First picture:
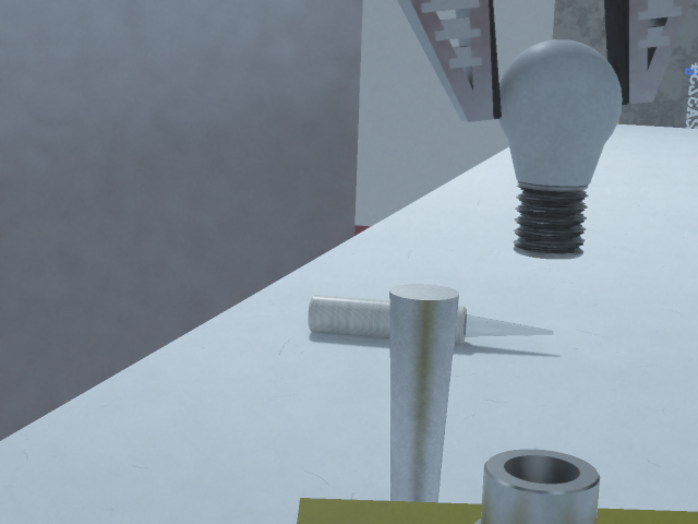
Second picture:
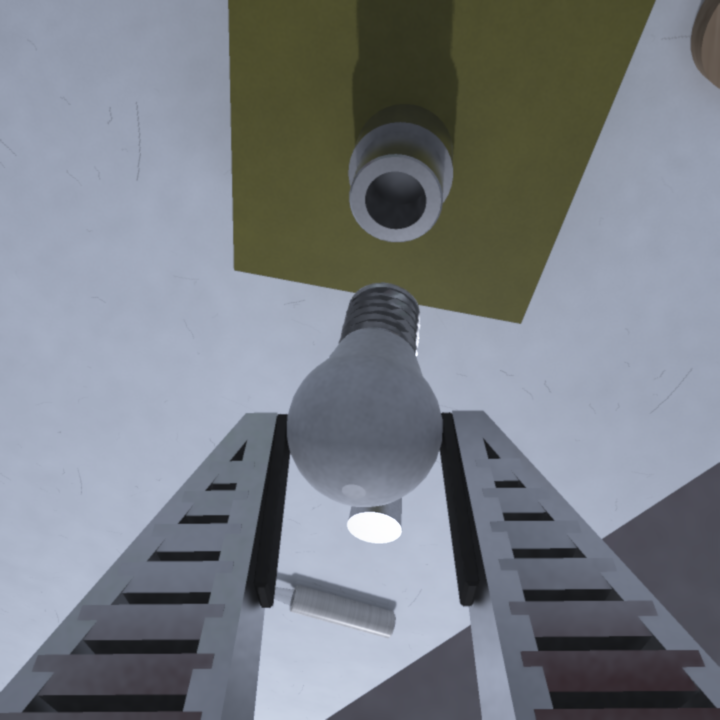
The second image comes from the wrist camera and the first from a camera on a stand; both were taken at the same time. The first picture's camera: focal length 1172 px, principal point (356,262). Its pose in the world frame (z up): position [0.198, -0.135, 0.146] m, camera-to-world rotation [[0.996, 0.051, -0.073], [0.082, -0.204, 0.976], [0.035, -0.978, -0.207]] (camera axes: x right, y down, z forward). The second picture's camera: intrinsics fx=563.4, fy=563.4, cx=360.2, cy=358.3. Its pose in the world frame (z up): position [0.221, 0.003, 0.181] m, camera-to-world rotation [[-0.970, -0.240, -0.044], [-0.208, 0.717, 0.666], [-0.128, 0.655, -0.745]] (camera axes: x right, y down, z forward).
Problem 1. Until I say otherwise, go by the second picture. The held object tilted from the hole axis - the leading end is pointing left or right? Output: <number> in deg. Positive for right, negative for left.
0.2
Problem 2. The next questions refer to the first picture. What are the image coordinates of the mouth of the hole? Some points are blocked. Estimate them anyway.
(541,469)
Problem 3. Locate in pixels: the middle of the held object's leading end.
(548,253)
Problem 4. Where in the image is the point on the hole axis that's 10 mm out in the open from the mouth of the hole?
(545,413)
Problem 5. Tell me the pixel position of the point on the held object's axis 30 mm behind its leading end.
(560,70)
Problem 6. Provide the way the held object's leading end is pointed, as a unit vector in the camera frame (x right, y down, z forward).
[-0.04, 0.98, 0.19]
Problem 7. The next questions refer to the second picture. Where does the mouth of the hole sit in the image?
(395,201)
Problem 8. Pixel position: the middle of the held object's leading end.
(384,311)
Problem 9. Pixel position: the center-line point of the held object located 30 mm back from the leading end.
(359,459)
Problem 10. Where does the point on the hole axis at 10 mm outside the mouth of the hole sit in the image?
(391,224)
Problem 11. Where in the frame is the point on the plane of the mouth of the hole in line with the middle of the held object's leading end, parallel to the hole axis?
(401,205)
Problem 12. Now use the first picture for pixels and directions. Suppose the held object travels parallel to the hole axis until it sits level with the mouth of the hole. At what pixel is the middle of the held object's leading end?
(532,467)
